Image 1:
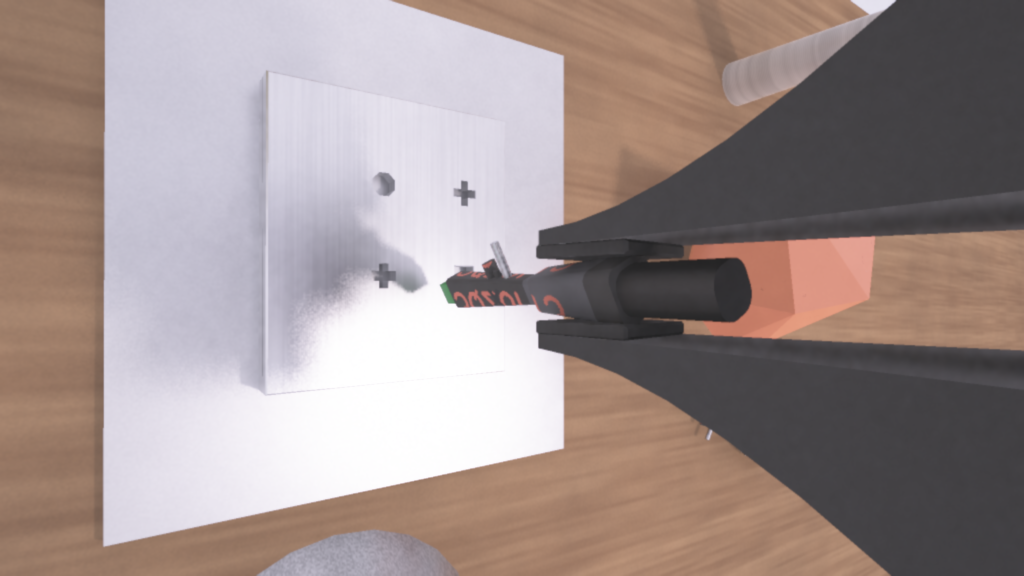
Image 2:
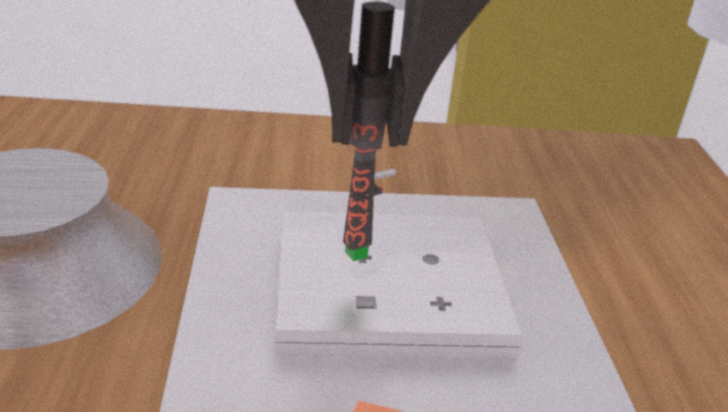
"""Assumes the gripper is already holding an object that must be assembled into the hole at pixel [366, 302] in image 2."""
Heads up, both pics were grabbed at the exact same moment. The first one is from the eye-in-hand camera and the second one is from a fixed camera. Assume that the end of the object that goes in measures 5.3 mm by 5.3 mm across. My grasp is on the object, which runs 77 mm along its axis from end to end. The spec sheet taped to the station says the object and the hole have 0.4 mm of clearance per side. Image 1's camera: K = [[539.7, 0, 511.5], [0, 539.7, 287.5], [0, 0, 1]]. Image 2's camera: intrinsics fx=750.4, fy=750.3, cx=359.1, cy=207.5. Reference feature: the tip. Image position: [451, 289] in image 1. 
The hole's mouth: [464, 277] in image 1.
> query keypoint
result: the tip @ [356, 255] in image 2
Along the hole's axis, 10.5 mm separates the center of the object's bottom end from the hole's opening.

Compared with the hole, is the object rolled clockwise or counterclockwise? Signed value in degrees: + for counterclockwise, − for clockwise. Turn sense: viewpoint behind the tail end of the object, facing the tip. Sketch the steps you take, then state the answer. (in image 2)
Across its tip, its midline runs from [348, 257] to [363, 253]
Matched to the hole, that would run from [347, 255] to [364, 255]
So it's rolled about 27° counterclockwise
Final answer: 27
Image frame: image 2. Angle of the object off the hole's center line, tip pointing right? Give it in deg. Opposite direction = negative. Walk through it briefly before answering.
Tip at [356, 255]
50 mm back along its center line: [369, 105]
If it were straight, that would be at [369, 105]
The difference has a component of 0.0 px left
At about 3.69 px/mm, that's 0.0 / 3.69 = 0.0 mm
Its tail end leans asin(0.0 / 50) = 0° that way
Final answer: 0
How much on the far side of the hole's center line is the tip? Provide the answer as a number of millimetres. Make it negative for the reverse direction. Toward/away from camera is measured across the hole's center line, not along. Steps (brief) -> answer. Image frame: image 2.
Image 2: tip at [356, 255], hole at [366, 302]
Image 1: tip at [451, 289], hole at [464, 277]
Let g be the gap along the axis, d the offset away from image 2's camera, and s the offset to the right in image 2
s ≈ -4.4 mm
In image 2 it looks 13.8 mm out along the axis: 0.77 g + 0.63 d + 0.01 s = 13.8
In image 1 it looks -3.3 mm out along the axis: 0.49 g - 0.86 d + 0.14 s = -3.3
Solving: g = 10.5 mm, d = 9.1 mm
Final answer: 9.1
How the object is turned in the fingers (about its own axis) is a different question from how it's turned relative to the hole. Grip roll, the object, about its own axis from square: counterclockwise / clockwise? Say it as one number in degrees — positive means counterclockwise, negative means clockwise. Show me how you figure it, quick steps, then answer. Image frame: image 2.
Across its tip, its midline runs from [348, 257] to [363, 253]
Square in the fingers, that would run from [347, 255] to [364, 255]
So it's rolled about 27° counterclockwise
Final answer: 27
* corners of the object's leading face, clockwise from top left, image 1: [438, 284], [455, 275], [464, 294], [447, 303]
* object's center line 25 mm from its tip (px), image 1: [507, 289]
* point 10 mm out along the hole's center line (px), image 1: [483, 276]
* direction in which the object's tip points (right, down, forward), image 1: [-0.56, 0.00, 0.83]
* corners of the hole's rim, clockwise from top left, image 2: [356, 295], [375, 296], [376, 308], [356, 308]
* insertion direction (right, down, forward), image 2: [-0.07, 0.84, 0.53]
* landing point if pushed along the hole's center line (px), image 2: [353, 282]
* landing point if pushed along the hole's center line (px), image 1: [432, 289]
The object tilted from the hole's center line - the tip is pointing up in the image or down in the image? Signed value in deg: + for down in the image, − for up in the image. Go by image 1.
0
